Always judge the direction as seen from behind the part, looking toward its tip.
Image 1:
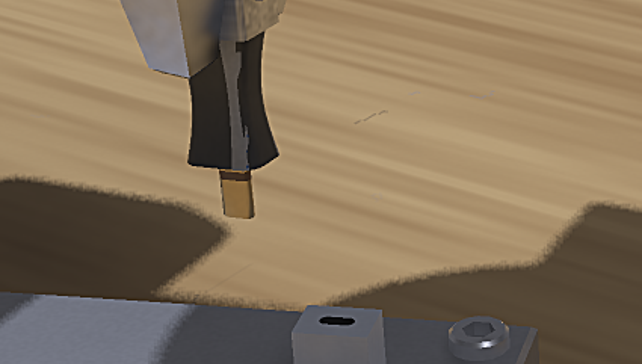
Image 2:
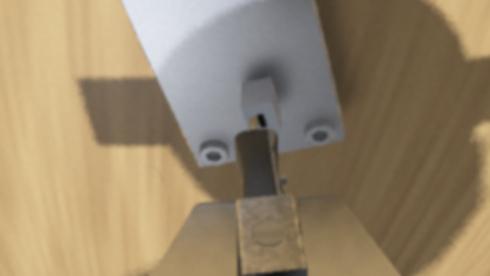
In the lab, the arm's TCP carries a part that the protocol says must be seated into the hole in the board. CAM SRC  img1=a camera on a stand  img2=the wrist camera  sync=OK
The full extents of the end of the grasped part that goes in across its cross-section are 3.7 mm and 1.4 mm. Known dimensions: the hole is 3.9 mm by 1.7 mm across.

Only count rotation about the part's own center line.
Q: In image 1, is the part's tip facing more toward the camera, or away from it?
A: Away
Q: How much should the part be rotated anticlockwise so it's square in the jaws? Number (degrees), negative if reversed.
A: 0
